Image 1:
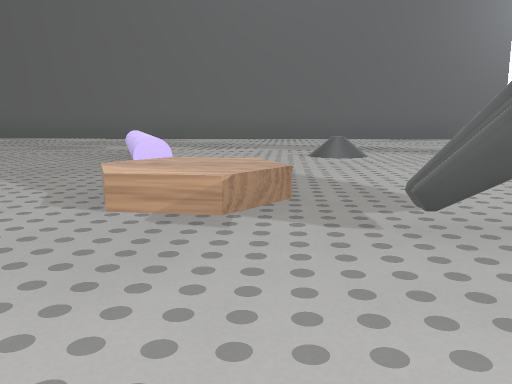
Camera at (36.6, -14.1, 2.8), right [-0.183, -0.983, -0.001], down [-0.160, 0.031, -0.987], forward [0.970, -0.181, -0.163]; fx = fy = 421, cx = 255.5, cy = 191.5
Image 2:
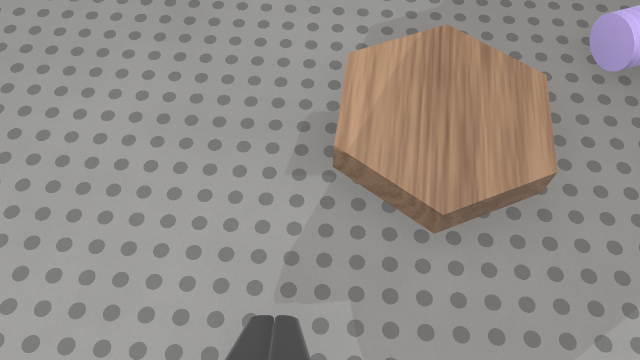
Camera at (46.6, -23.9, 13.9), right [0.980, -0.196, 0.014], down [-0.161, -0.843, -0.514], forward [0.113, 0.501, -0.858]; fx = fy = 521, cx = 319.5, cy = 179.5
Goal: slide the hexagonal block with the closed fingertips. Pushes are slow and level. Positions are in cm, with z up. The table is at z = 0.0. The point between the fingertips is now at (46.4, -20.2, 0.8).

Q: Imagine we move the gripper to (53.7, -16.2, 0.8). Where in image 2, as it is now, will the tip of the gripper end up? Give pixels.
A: (490, 149)

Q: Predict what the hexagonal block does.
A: It slides, and turns counterclockwise by about 35° (seen from above).

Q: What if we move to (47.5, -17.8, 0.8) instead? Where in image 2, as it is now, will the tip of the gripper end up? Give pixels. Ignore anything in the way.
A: (300, 232)

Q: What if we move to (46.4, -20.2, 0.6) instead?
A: (274, 325)

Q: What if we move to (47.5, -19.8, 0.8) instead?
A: (313, 300)
